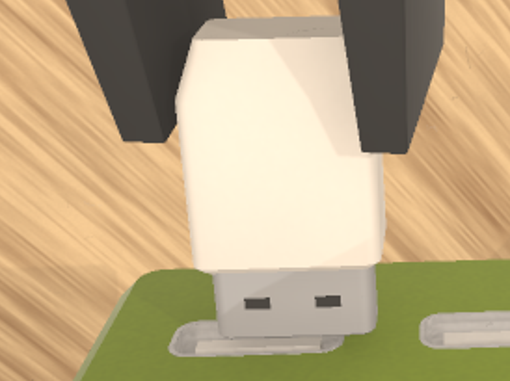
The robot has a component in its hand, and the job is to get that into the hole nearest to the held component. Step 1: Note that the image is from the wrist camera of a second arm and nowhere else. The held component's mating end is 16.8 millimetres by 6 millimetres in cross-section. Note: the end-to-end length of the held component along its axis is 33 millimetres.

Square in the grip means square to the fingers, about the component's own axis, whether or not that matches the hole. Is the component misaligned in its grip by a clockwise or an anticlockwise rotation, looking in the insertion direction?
Anticlockwise
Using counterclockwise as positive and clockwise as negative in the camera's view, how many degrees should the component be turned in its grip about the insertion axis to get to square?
-10°
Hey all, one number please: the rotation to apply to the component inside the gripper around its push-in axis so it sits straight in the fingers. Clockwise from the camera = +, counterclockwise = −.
10°
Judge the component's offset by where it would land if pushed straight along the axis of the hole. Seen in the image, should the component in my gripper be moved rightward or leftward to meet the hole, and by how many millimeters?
Leftward, 4.4 mm
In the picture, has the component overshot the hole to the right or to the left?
It has overshot to the right.
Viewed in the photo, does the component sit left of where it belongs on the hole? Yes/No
No
